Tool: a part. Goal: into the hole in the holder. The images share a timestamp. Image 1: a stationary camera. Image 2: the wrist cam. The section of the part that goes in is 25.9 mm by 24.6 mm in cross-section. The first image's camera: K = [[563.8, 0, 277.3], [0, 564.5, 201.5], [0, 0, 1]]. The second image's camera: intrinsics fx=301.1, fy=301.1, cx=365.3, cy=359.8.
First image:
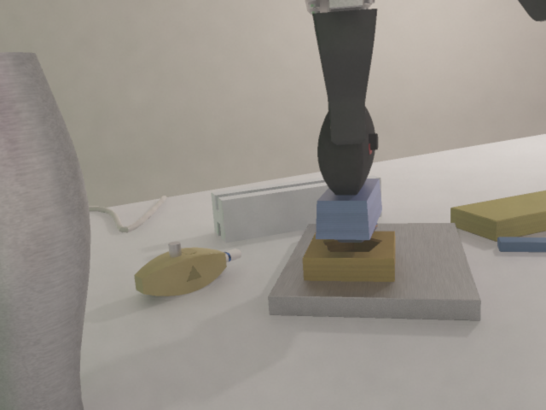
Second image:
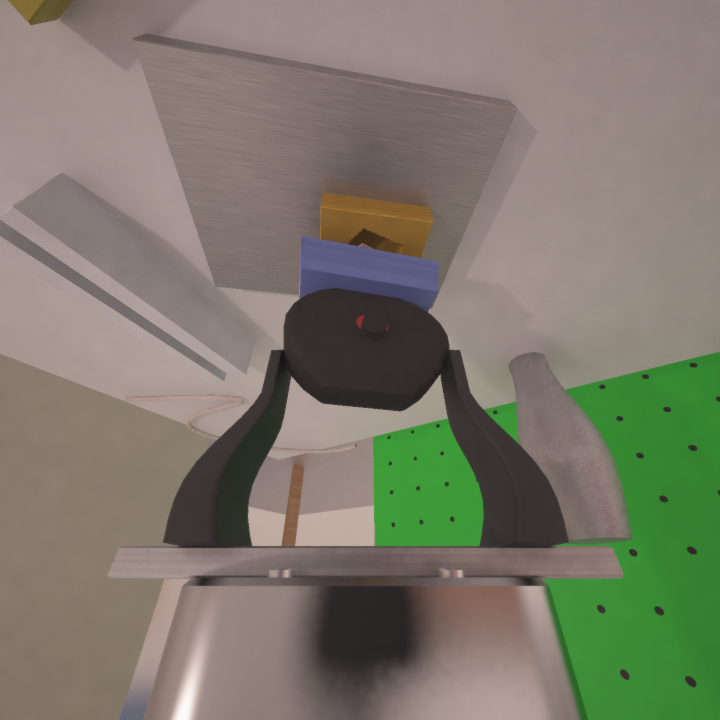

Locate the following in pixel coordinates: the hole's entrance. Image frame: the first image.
(351, 243)
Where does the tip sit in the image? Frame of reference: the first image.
(352, 238)
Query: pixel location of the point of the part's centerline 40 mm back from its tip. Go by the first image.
(349, 163)
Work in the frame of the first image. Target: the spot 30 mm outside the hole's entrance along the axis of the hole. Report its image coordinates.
(349, 188)
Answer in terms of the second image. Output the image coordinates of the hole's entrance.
(370, 261)
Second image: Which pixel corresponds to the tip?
(365, 263)
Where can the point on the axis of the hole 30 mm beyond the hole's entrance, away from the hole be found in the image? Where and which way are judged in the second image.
(370, 306)
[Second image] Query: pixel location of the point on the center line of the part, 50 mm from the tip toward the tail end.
(365, 348)
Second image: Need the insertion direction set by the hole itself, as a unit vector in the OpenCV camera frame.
[0.00, -0.80, 0.60]
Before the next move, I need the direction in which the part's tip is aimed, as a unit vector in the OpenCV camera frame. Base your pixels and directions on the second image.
[0.00, -0.80, 0.60]
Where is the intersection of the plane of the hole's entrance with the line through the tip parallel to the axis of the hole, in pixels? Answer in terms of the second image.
(365, 260)
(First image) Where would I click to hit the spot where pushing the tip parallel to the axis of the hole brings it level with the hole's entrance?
(352, 242)
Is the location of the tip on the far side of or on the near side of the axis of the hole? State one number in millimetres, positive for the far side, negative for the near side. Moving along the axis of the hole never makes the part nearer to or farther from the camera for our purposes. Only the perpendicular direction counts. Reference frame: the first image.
2.0
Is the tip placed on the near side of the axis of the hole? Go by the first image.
No
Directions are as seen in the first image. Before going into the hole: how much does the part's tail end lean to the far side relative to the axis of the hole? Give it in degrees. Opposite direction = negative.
0.0
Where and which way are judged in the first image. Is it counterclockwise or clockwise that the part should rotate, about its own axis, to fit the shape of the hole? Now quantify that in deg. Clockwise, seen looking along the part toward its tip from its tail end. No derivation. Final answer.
Counterclockwise, 4.2°
